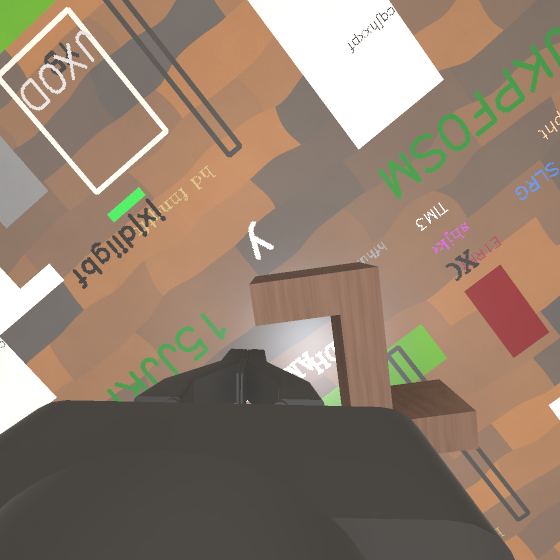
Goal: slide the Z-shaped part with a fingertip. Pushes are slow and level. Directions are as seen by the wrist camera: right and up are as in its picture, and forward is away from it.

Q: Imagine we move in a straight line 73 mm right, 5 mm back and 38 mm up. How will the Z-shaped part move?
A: It slides, and turns clockwise by about 35° (seen from above).

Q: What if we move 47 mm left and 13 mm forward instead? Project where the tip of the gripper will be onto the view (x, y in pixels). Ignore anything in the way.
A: (165, 360)

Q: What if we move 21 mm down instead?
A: (247, 408)
